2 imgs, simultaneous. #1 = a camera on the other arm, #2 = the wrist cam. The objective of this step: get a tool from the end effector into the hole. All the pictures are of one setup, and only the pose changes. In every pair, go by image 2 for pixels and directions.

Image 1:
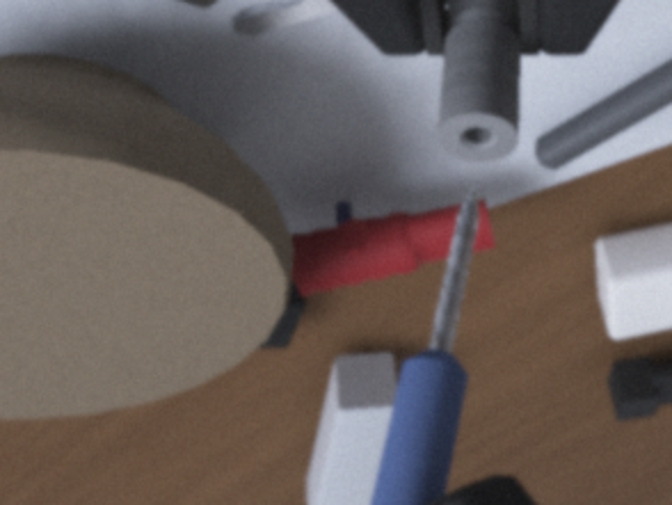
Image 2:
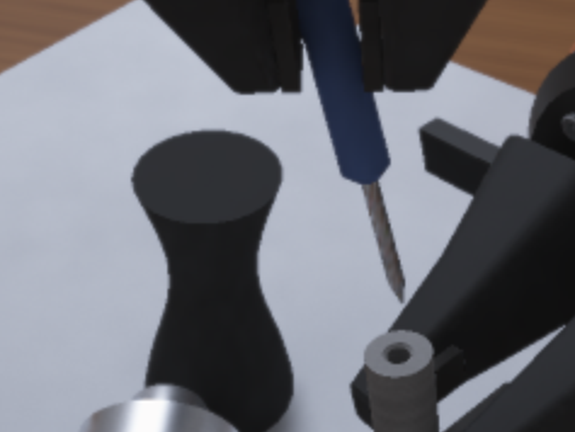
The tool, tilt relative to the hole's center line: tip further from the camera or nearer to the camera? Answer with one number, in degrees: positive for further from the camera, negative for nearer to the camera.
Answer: -4

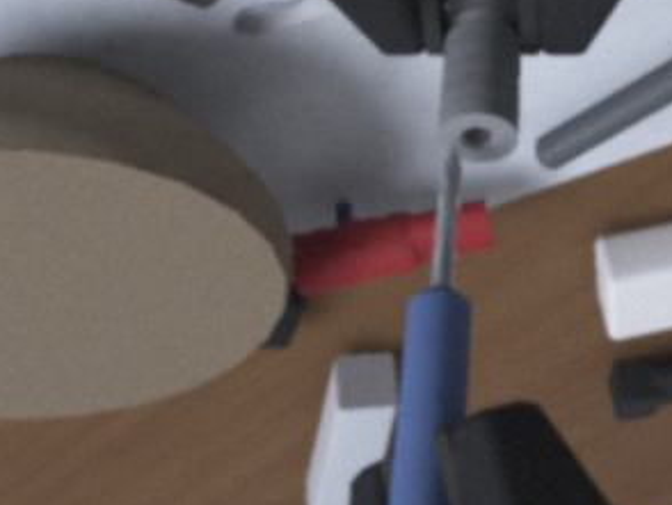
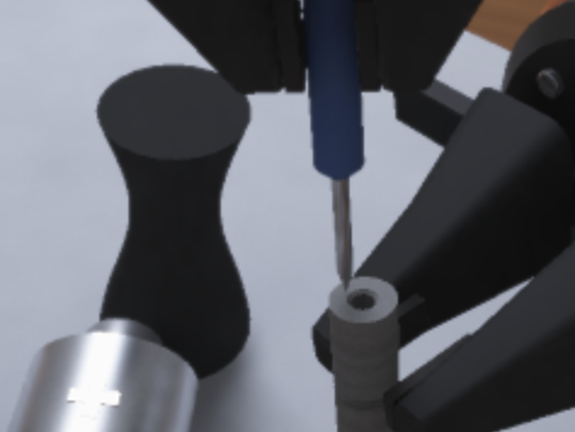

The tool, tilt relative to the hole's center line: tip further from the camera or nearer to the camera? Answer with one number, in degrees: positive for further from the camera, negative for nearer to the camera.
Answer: 0
